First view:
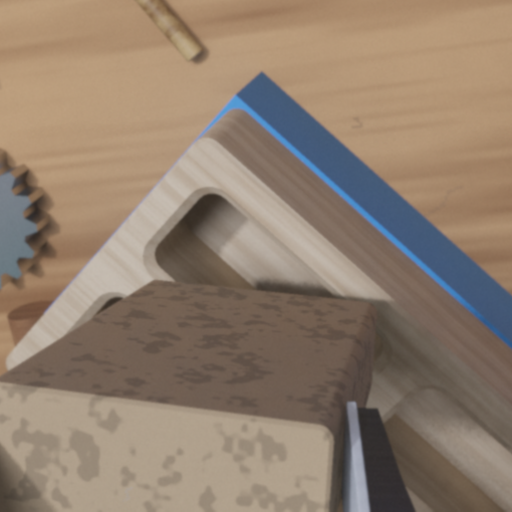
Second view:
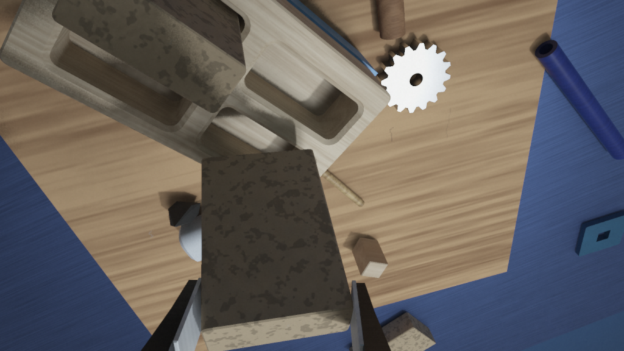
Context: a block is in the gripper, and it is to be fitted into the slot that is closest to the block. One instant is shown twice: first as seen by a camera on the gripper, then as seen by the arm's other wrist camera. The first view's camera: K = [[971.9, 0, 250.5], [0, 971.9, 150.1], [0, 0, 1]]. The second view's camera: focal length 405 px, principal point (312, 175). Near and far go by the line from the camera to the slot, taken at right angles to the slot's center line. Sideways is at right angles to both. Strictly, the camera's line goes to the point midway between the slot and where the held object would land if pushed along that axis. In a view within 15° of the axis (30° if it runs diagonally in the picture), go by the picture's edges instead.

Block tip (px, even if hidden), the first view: (257, 334)
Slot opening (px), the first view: (265, 304)
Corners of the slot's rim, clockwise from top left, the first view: (208, 188), (390, 350), (320, 416), (144, 259)
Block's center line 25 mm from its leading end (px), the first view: (229, 370)
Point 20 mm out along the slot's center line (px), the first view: (244, 346)
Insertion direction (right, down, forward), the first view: [0.21, -0.26, 0.94]
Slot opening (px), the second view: (259, 152)
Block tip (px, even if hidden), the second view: (259, 167)
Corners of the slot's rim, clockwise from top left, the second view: (225, 105), (316, 161), (287, 192), (196, 144)
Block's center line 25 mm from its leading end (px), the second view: (265, 213)
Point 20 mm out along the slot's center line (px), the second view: (263, 178)
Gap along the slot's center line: 12.8 mm
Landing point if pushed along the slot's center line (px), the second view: (256, 151)
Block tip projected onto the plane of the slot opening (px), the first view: (269, 308)

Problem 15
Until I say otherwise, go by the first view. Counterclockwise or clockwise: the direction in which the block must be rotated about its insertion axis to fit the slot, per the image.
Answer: clockwise

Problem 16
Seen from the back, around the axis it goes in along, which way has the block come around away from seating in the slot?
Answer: Counterclockwise

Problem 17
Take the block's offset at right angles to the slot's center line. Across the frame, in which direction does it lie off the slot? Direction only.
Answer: right

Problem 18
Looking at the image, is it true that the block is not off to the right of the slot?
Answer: No

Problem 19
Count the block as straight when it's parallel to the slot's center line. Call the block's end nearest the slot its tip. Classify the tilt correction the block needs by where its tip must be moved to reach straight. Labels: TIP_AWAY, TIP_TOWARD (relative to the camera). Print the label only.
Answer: TIP_TOWARD
